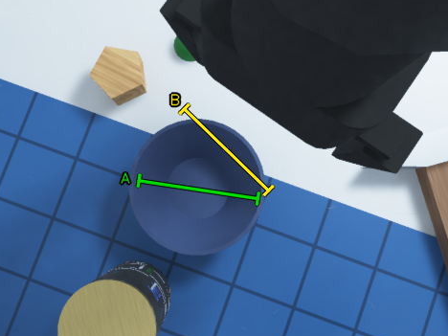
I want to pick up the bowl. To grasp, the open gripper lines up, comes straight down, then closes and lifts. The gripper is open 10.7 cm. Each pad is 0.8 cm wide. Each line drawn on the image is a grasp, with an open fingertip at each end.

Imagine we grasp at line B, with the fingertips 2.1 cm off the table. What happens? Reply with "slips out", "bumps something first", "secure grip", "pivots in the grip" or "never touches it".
slips out
